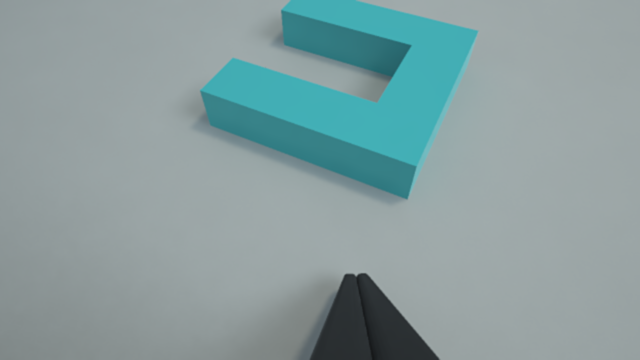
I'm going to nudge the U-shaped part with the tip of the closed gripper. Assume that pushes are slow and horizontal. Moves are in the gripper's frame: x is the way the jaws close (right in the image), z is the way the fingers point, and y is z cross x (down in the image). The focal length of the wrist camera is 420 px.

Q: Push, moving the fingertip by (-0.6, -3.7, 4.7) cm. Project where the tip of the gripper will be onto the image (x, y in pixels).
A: (327, 131)

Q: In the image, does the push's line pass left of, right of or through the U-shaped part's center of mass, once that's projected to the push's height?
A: Left of it

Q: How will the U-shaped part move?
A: It slides, and turns clockwise by about 5° (seen from above).
